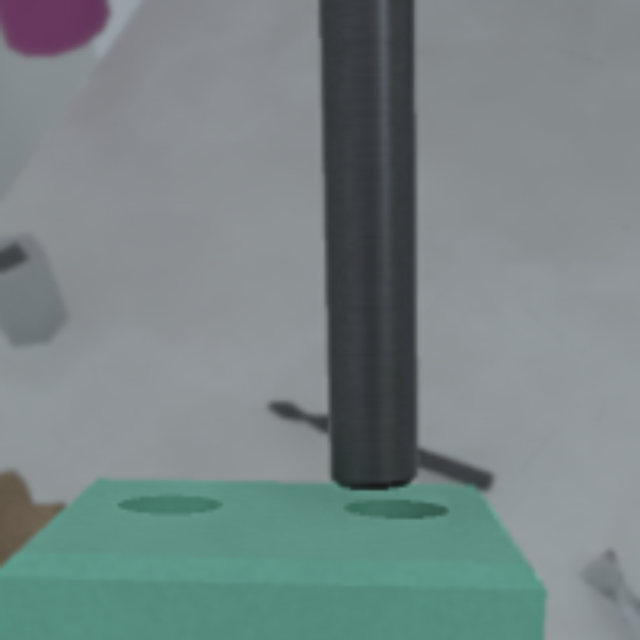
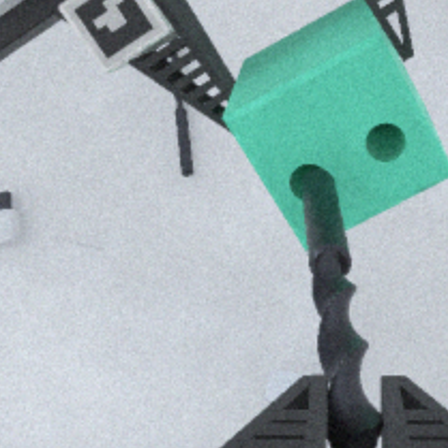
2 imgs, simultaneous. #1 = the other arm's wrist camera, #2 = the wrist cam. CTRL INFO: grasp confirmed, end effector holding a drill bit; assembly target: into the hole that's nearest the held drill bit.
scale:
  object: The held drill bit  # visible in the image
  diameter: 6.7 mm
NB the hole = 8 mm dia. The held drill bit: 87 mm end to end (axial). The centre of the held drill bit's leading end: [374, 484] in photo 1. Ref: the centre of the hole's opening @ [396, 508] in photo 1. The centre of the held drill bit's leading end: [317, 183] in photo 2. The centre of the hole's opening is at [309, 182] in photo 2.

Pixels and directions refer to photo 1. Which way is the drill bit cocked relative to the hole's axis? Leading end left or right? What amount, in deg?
3 deg right
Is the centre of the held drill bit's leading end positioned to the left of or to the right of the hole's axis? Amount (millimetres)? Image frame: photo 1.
1.7 mm left
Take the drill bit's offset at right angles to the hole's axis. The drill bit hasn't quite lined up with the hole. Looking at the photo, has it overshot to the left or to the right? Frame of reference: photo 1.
It has overshot to the left.
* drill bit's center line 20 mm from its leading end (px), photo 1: [369, 208]
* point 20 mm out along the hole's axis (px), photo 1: [407, 233]
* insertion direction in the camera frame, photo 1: [-0.01, 0.96, 0.27]
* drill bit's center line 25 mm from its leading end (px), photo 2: [325, 231]
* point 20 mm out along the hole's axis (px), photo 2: [308, 220]
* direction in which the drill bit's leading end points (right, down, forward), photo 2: [-0.08, -0.34, 0.94]
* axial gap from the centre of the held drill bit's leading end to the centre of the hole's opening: 1.7 mm
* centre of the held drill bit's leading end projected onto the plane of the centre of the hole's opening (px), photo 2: [317, 180]
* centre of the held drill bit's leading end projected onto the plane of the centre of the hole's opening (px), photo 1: [373, 507]
